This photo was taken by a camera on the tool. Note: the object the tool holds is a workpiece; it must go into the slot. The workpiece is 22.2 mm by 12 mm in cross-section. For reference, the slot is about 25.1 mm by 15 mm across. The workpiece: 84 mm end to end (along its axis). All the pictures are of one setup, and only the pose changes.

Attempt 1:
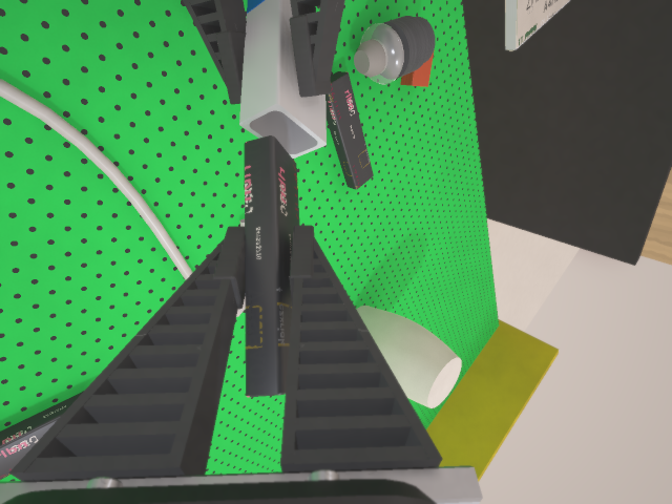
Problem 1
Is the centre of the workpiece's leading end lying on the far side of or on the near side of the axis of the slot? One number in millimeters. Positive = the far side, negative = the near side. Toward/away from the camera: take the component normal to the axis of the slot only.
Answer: 4.4
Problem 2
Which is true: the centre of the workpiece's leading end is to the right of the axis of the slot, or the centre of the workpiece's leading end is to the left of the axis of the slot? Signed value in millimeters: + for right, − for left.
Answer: -4.6
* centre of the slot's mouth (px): [285, 134]
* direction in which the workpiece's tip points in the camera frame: [-0.08, -0.95, 0.29]

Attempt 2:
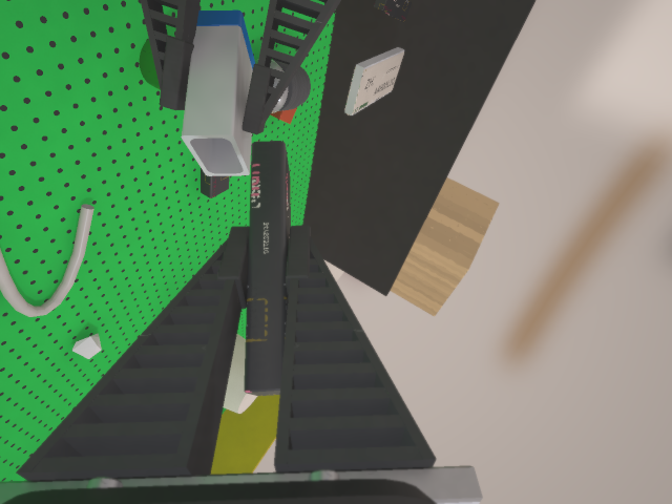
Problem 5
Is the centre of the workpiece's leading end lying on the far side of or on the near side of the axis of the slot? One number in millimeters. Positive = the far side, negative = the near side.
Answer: -7.6
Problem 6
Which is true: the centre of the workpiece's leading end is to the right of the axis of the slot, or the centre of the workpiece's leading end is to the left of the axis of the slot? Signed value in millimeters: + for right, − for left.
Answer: 20.1
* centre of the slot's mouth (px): [218, 157]
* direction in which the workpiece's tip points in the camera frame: [-0.06, -0.92, 0.40]

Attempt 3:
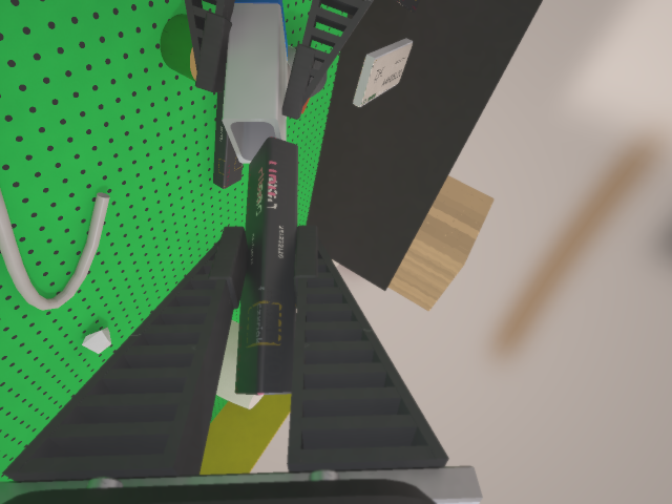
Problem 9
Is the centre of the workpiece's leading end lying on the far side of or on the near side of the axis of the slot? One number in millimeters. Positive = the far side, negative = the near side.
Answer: 2.1
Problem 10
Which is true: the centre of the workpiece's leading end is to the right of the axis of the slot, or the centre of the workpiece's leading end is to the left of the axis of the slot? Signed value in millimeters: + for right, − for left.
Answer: 6.0
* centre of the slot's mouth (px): [256, 143]
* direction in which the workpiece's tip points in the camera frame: [-0.02, -0.94, 0.33]

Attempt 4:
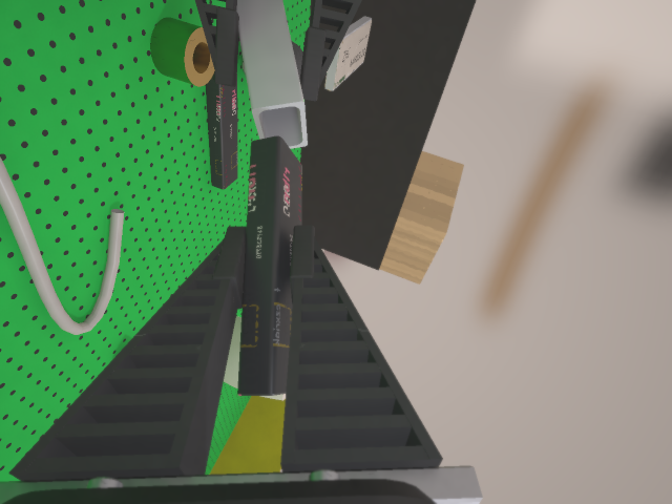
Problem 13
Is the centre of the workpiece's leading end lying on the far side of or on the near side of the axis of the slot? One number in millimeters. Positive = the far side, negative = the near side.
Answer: -0.3
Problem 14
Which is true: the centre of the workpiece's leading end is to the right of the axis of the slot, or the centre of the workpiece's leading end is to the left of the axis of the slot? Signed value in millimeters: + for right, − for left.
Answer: -3.3
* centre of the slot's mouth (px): [282, 129]
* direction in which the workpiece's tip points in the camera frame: [-0.02, -0.95, 0.30]

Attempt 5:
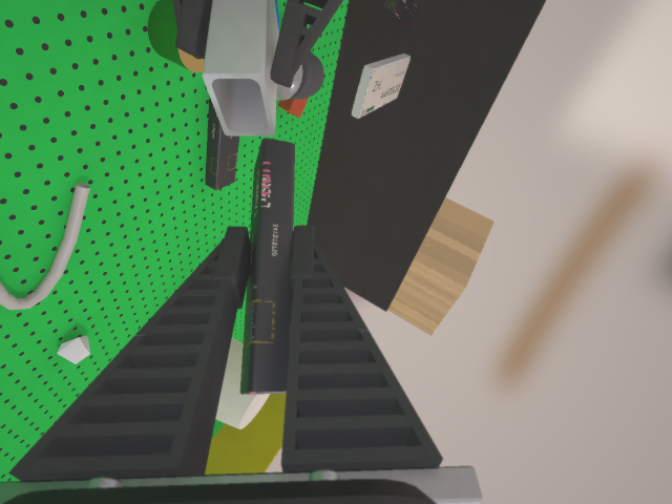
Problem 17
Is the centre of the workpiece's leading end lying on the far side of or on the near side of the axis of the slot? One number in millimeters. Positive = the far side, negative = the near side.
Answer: 17.1
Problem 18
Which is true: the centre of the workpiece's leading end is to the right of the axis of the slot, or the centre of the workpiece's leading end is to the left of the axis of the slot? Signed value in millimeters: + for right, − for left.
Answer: 11.9
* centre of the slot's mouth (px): [242, 108]
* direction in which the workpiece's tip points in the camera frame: [-0.02, -0.93, 0.36]

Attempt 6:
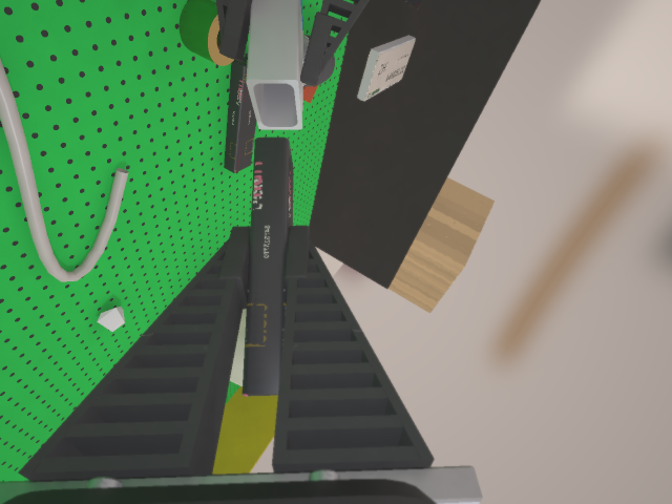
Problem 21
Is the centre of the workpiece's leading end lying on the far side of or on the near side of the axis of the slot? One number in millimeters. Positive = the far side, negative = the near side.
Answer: 0.0
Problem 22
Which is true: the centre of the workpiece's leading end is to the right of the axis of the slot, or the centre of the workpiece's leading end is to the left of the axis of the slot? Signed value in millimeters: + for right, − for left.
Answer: 0.0
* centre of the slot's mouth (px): [276, 106]
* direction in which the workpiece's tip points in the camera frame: [-0.02, -0.95, 0.30]

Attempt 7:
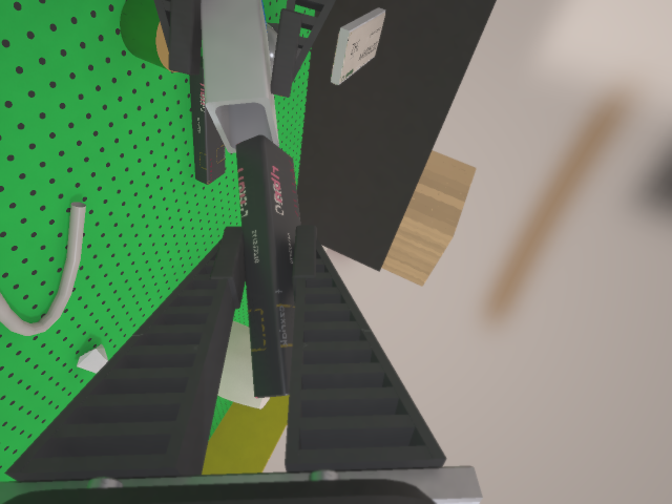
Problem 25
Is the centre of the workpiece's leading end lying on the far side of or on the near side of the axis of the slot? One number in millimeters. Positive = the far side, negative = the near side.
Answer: 14.8
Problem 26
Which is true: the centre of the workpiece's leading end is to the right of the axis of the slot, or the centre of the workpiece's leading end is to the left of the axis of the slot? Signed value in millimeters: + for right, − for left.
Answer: 5.9
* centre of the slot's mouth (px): [246, 128]
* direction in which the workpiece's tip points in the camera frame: [-0.13, -0.96, 0.25]

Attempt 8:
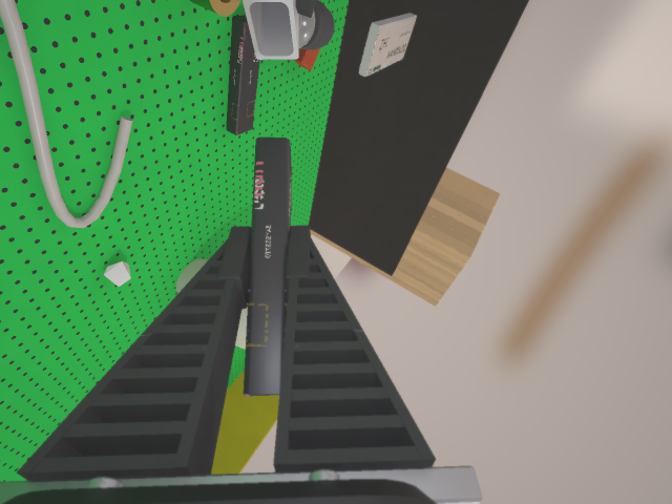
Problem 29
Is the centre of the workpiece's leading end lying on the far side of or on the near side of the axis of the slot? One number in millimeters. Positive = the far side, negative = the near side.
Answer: 4.5
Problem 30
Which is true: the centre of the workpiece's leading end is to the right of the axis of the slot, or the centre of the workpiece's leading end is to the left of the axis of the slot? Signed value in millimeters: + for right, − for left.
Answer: 2.4
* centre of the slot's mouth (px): [272, 31]
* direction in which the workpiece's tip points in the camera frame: [-0.02, -0.95, 0.30]
